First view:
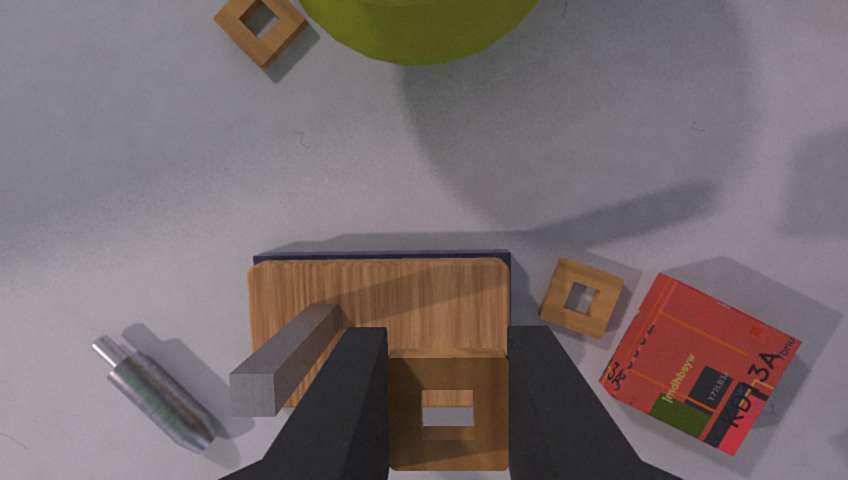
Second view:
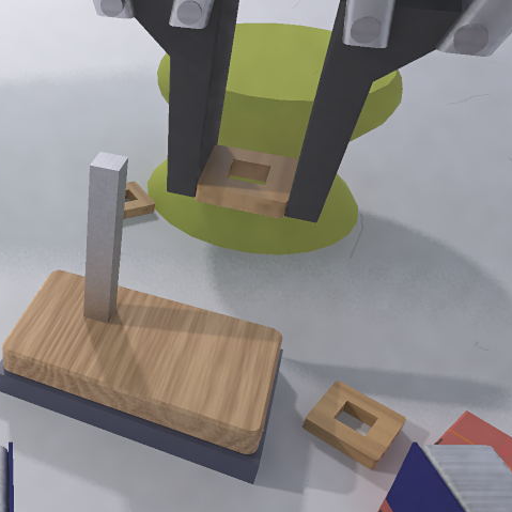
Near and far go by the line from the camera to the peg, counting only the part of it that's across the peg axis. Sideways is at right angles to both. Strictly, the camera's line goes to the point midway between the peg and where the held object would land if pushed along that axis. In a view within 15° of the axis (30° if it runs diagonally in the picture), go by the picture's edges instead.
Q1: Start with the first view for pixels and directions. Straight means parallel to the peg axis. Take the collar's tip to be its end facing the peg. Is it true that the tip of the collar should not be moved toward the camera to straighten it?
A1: Yes
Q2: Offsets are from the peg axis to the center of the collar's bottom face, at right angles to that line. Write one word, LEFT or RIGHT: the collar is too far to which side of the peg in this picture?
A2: RIGHT
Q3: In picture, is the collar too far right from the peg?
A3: Yes
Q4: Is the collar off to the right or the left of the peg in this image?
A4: The right
